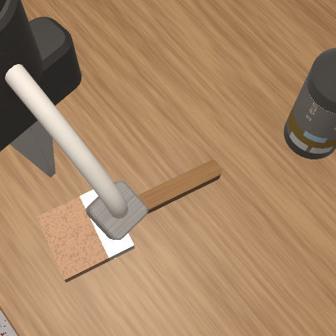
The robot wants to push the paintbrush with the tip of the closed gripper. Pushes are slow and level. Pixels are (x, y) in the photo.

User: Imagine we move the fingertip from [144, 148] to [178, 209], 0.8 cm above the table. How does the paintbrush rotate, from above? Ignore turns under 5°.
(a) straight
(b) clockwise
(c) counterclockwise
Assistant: b
